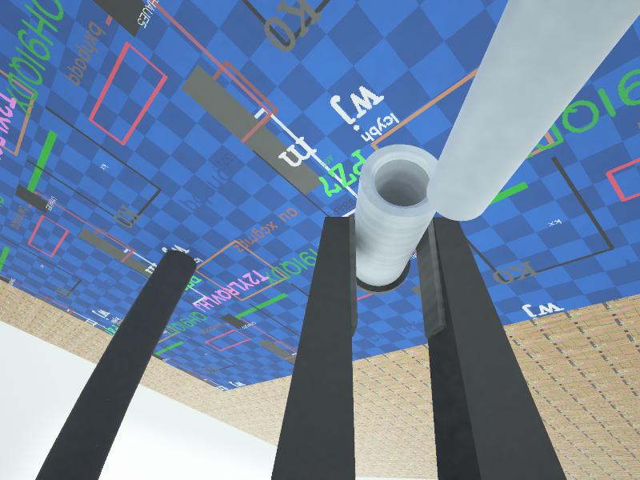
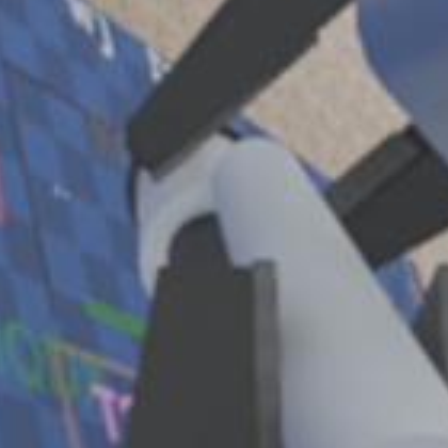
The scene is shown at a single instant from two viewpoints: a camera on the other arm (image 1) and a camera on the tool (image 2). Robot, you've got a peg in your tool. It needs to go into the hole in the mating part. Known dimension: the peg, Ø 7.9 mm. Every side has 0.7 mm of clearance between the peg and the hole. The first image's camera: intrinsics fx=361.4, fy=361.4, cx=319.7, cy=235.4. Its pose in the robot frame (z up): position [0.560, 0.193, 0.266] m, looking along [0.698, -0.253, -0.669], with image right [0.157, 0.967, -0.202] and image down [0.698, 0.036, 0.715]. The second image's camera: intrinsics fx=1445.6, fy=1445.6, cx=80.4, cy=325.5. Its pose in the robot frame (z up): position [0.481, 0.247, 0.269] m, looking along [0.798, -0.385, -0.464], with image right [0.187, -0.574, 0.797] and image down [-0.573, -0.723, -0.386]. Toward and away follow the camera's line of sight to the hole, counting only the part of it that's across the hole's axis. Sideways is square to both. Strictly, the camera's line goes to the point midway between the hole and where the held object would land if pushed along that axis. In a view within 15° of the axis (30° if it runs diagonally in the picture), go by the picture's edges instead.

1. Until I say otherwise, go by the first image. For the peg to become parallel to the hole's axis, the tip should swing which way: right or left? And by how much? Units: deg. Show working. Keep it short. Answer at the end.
Tip at (457, 194)
20 mm back along its center line: (534, 65)
If it were straight, that would be at (535, 66)
The difference has a component of 1.7 px left
At about 13.0 px/mm, that's 1.7 / 13.0 = 0.1 mm
Its tail end leans asin(0.1 / 20) = 0° that way
Answer: 0°
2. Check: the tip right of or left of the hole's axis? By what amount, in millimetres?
Right, 7.9 mm
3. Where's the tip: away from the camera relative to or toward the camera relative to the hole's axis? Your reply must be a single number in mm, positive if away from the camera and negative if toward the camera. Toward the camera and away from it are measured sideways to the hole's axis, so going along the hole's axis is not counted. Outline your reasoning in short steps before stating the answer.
The first image: tip at (457, 194), hole at (403, 179)
The second image: tip at (256, 183), hole at (214, 260)
Let g be the gap along the axis, d the offset away from the first image's camera, and s the offset to the right in the first image
s ≈ 7.9 mm
In the first image it looks 0.1 mm out along the axis: 0.58 g + 0.81 d - 0.09 s = 0.1
In the second image it looks 5.2 mm across the axis (right is positive): -1.0 d - 0.03 s = 5.2
Solving: g = 9.0 mm, d = -5.4 mm
Answer: -5.4
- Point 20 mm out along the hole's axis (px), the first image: (435, 81)
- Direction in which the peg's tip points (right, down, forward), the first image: [0.03, 0.42, 0.91]
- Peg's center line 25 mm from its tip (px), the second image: (286, 247)
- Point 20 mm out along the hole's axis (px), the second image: (228, 316)
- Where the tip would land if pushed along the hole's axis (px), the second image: (248, 166)
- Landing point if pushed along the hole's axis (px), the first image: (438, 224)
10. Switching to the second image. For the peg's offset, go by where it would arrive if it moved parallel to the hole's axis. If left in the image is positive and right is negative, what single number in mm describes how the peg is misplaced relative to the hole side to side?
-3.0 mm
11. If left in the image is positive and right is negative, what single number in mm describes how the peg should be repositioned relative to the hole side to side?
+3.0 mm
